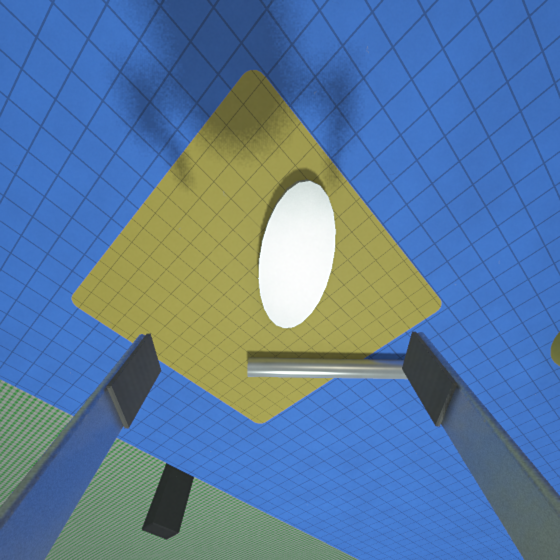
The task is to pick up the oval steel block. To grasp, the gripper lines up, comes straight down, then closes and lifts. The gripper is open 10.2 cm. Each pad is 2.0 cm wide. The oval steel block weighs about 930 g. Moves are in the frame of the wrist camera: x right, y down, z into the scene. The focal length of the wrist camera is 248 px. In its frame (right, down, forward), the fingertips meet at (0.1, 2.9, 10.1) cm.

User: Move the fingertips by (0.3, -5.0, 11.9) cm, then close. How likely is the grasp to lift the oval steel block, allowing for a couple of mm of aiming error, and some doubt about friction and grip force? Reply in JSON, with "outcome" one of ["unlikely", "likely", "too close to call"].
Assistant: {"outcome": "likely"}

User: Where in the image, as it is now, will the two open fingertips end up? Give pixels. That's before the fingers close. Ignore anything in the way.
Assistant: (226, 256) and (341, 255)

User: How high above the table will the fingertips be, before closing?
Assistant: 0.7 cm
